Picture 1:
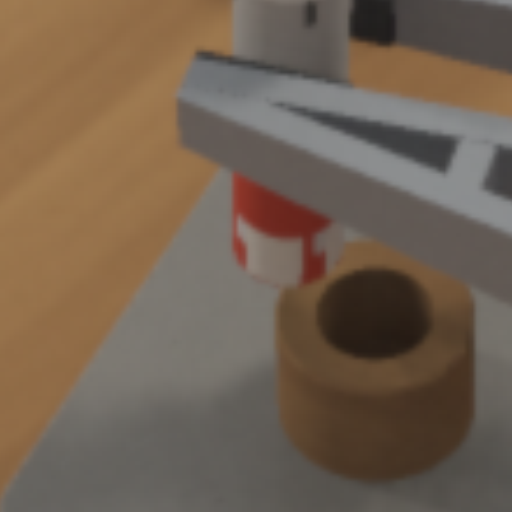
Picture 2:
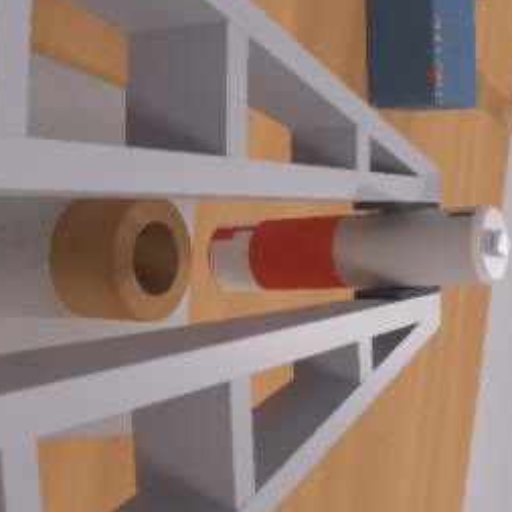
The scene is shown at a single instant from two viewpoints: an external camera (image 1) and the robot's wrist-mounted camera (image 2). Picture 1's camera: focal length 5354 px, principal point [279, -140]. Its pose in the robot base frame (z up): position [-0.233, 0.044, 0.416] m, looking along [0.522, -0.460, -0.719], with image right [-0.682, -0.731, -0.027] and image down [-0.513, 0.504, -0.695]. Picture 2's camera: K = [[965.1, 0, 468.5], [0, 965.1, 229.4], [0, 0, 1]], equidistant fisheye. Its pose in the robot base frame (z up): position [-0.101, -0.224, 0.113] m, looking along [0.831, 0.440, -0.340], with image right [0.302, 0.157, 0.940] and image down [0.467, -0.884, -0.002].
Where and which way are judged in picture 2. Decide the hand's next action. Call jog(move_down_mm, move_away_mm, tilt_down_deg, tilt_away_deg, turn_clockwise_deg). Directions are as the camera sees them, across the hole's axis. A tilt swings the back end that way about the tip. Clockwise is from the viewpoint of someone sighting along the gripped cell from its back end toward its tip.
jog(0.4, -8.5, 3, 3, 0)

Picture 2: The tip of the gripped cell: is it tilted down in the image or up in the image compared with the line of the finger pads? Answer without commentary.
Down
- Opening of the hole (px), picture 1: [375, 313]
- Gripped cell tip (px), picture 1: [288, 244]
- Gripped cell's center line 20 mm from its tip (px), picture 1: [289, 114]
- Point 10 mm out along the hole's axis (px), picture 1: [373, 245]
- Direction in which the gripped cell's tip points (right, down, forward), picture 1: [-0.01, 0.65, 0.76]
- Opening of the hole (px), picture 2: [156, 258]
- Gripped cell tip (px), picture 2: [226, 257]
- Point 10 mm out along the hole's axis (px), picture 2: [210, 259]
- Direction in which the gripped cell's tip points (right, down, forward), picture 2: [-0.92, 0.05, 0.39]
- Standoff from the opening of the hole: 7.2 mm
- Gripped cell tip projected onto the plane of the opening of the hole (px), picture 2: [189, 256]
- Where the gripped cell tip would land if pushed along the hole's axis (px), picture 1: [290, 292]
